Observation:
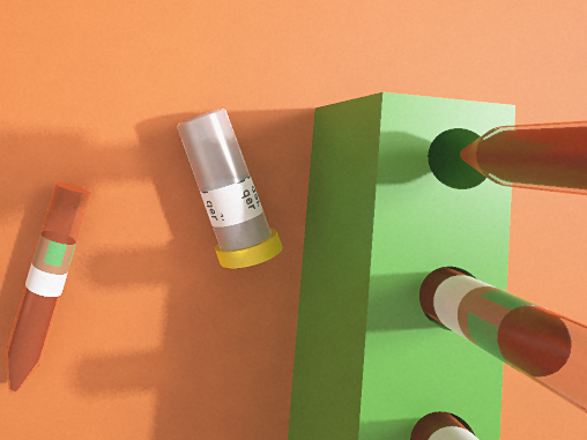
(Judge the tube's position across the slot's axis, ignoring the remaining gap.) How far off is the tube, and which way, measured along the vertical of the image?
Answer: 1.1 mm toward the top
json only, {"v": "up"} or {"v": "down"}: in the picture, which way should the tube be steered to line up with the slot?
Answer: {"v": "down"}
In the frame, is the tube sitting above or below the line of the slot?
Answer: Above
